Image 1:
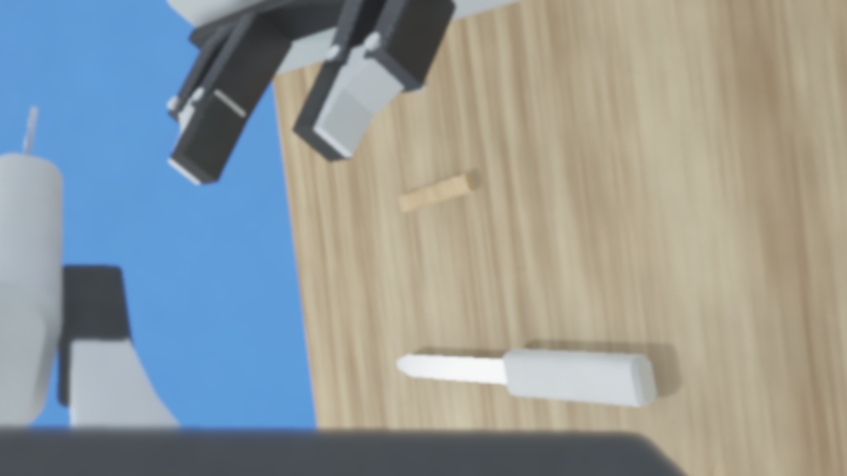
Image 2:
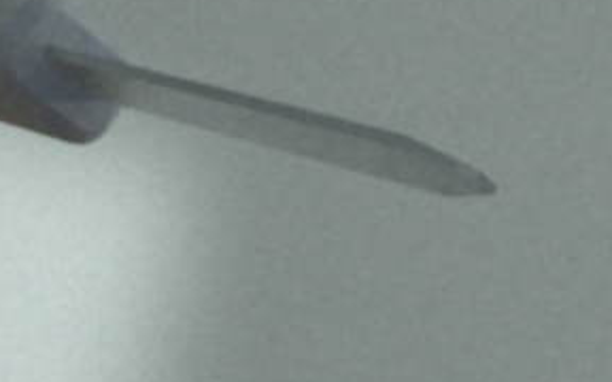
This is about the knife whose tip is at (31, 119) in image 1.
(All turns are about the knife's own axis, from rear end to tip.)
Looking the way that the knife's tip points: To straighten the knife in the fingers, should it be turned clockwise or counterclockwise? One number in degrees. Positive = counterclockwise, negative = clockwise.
9.6

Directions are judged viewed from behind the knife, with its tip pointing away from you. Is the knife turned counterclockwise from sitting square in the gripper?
no

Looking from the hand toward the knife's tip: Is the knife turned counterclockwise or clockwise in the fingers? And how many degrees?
9.6° clockwise
